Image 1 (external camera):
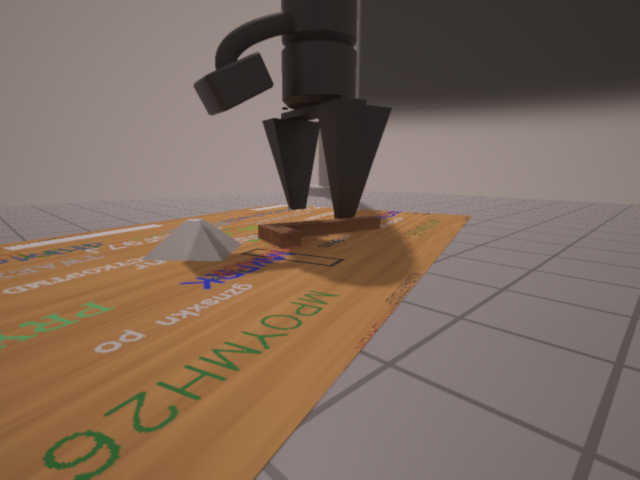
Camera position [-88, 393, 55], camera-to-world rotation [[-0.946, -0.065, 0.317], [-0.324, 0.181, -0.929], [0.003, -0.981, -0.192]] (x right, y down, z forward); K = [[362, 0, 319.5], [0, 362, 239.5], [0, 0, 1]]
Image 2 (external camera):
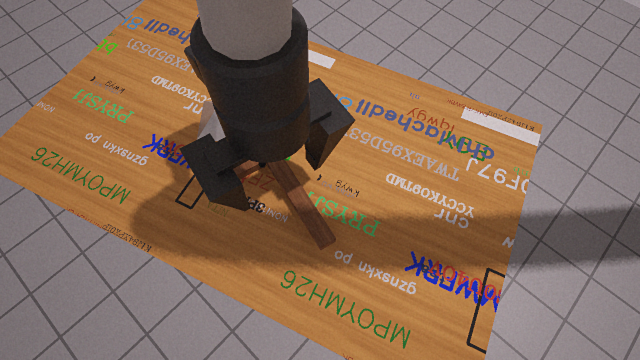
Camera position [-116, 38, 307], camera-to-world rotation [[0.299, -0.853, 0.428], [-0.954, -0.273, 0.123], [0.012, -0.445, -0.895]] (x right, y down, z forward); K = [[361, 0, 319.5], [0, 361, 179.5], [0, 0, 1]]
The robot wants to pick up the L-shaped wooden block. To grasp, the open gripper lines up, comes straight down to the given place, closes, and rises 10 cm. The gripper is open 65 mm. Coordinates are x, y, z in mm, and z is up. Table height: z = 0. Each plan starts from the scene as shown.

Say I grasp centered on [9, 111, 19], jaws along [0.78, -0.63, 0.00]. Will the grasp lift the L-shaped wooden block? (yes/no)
no

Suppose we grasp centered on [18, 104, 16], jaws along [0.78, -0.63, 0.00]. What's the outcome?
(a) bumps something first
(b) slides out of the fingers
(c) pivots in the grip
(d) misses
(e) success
d

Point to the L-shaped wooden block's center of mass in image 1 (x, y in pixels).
[315, 228]

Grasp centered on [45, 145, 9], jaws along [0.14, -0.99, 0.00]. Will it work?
No.

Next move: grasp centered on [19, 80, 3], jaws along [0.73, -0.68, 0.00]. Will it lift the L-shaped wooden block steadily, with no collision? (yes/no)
yes
